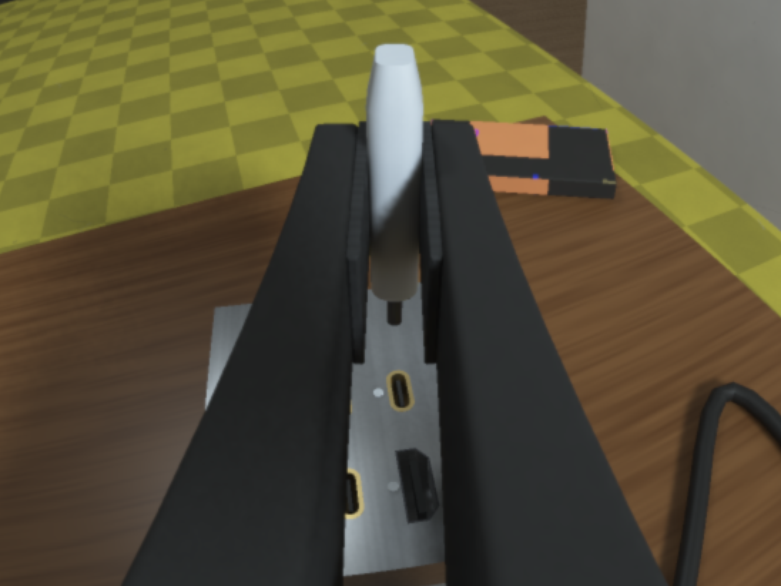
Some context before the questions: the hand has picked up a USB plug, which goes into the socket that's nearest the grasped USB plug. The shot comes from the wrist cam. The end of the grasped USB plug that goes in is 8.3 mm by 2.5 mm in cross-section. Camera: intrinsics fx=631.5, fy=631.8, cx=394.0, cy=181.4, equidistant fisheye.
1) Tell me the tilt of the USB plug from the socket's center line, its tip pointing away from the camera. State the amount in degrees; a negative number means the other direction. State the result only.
0

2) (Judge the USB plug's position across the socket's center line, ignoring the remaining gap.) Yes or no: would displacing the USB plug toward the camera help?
No

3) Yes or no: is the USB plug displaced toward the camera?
Yes

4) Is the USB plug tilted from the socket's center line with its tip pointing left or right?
left

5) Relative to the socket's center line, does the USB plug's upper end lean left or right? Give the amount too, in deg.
right, 3°

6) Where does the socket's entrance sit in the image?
(400, 390)

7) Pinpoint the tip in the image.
(394, 309)

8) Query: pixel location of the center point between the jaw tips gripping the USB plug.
(394, 171)

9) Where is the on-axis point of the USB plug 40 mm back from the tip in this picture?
(394, 91)

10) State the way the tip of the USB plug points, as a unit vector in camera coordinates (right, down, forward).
[0.00, 0.83, 0.56]

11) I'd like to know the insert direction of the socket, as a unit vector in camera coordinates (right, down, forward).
[0.06, 0.83, 0.56]

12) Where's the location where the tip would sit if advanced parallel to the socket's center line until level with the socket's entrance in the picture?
(401, 400)

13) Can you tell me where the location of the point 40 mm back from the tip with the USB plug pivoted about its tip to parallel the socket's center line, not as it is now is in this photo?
(377, 91)
